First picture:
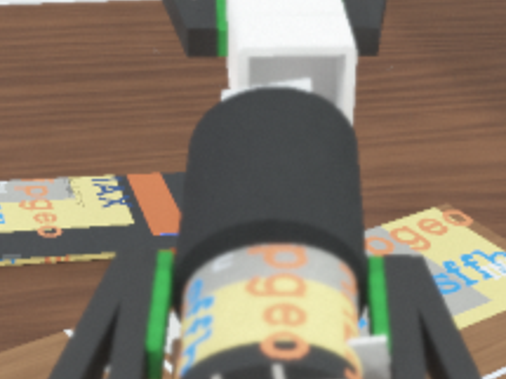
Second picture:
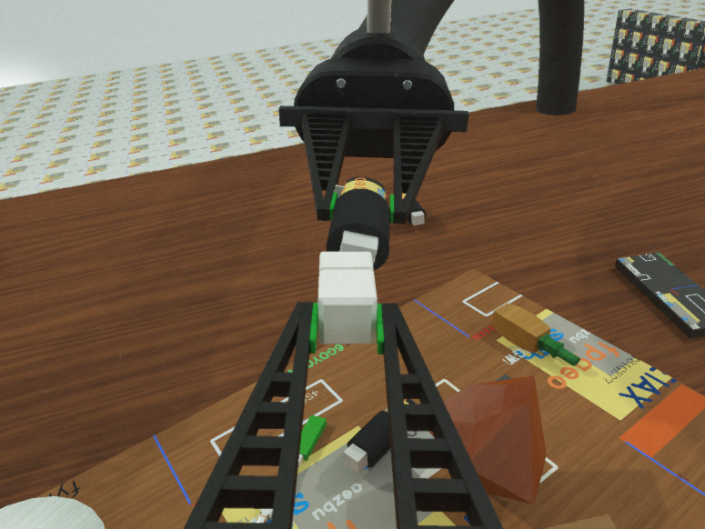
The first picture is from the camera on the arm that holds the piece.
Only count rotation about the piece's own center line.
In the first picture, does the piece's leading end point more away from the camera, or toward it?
Away
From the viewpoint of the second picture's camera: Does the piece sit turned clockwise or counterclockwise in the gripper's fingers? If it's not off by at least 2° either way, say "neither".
Clockwise
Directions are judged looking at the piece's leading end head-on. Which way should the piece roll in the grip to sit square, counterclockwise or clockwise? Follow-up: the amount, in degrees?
Counterclockwise, 10°
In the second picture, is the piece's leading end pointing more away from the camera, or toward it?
Toward
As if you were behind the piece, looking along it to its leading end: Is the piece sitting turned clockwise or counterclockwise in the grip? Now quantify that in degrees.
Counterclockwise, 10°
